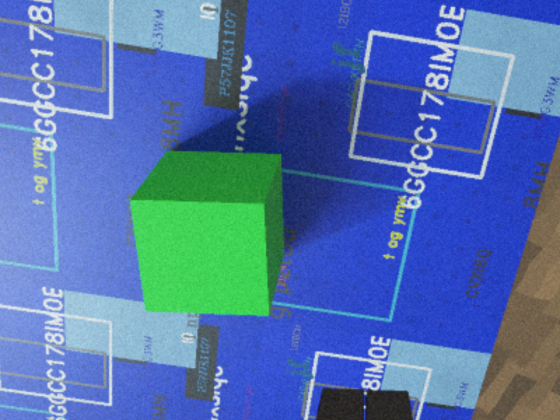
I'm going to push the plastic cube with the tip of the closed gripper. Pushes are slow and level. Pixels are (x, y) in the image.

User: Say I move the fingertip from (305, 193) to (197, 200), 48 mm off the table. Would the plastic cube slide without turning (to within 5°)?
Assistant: No
